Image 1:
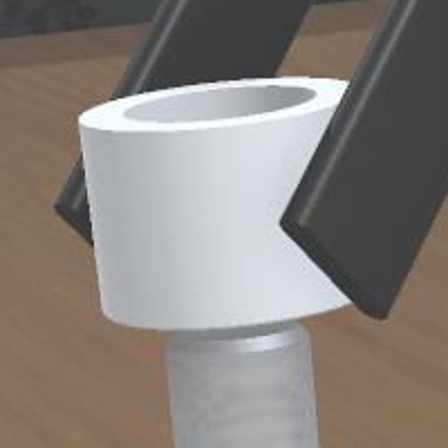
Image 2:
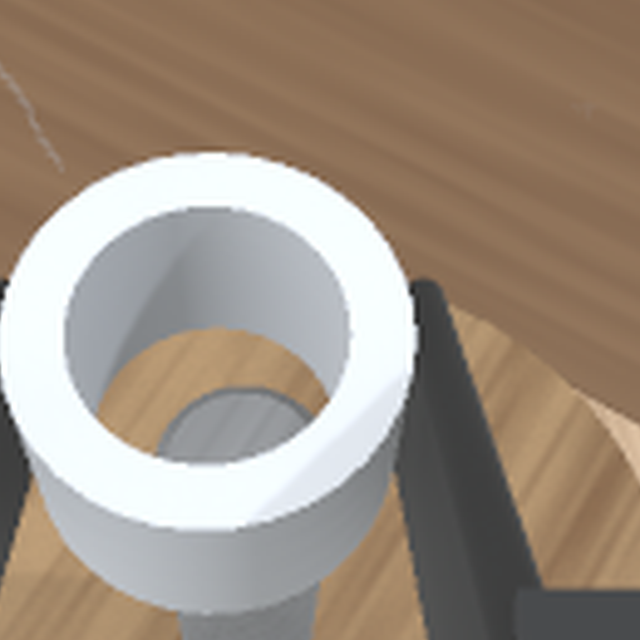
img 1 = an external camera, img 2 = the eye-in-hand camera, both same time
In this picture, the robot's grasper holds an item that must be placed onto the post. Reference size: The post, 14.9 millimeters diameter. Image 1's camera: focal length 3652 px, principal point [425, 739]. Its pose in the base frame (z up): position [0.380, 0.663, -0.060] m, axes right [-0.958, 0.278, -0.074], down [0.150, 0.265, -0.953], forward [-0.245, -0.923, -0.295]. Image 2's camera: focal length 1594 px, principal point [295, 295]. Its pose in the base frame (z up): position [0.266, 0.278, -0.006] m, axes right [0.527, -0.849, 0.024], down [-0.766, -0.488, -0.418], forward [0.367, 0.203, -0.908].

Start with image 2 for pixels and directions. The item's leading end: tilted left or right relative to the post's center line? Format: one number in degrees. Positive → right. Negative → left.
0
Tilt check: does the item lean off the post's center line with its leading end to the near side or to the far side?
near side
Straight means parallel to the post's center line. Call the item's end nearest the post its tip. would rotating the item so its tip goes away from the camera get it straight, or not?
yes
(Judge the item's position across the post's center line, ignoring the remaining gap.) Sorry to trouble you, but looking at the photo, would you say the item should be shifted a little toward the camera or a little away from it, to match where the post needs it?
toward
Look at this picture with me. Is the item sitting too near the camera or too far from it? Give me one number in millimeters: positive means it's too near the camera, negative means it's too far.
-1 mm
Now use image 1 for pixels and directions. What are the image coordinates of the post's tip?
[236, 328]
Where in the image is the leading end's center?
[241, 297]
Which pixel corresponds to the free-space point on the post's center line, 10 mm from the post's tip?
[227, 231]
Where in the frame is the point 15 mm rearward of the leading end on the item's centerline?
[225, 151]
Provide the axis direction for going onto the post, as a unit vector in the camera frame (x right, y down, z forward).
[0.07, 0.95, 0.30]
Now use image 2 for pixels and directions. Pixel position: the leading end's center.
[215, 439]
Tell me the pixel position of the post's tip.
[244, 465]
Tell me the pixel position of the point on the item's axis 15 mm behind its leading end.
[209, 359]
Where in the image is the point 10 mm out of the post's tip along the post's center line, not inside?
[243, 423]
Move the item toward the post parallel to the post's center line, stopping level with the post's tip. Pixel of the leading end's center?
[216, 453]
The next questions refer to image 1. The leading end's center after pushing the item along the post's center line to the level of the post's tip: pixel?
[244, 331]
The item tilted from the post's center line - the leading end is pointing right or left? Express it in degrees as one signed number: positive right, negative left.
1
